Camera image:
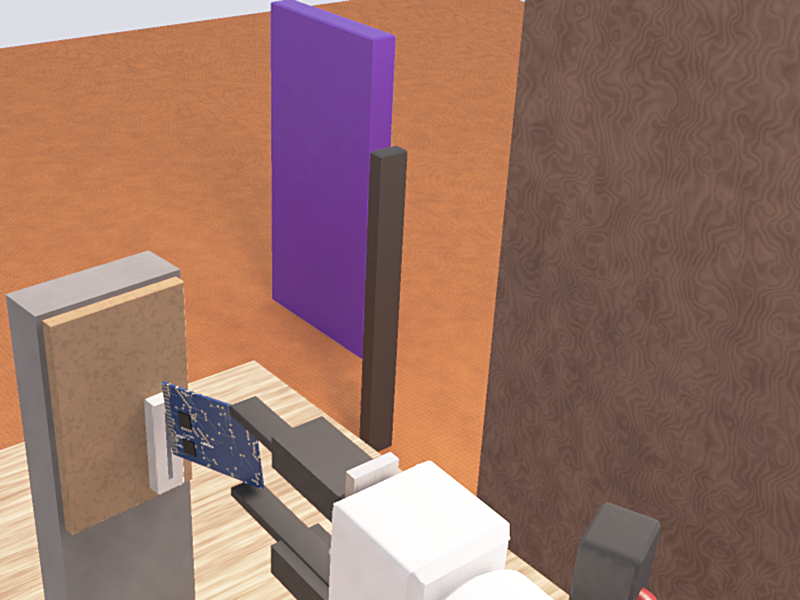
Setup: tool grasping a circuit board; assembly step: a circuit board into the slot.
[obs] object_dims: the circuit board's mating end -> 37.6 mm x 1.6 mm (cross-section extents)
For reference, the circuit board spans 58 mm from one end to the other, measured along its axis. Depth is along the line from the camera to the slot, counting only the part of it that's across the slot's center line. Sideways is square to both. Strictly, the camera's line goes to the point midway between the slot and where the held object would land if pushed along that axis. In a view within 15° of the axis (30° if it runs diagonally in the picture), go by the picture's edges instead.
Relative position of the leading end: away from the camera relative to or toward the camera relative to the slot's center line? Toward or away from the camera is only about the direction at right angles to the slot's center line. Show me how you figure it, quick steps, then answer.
Leading end at (167, 418), slot at (168, 445)
Gap along the axis ≈ 4.7 mm
Pushed straight in, it lands at (162, 413)
Its miss has a component of 25.2 px toward the camera
Scale that way ≈ 1.51 px/mm
Offset = 25.2 / 1.51 = 16.7 mm
=> Toward
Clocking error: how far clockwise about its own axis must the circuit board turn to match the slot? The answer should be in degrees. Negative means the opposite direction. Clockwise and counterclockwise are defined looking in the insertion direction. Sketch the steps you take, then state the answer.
Across its leading end, its midline runs from (161, 381) to (173, 453)
Matched to the slot, that would run from (162, 381) to (173, 453)
So it's rolled about 1° counterclockwise
=> +1
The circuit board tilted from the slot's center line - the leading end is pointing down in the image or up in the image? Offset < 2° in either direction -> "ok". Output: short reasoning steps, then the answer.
Leading end at (167, 418)
50 mm back along its center line: (244, 446)
If it were straight, that would be at (233, 467)
The difference has a component of 23.8 px up in the image
At about 2.34 px/mm, that's 23.8 / 2.34 = 10.2 mm
Its tail end leans asin(10.2 / 50) = 12° that way, so its leading end points down in the image
=> Down
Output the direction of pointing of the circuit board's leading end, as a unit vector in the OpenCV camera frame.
[-0.79, -0.18, 0.58]
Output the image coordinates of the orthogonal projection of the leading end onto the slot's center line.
(174, 450)
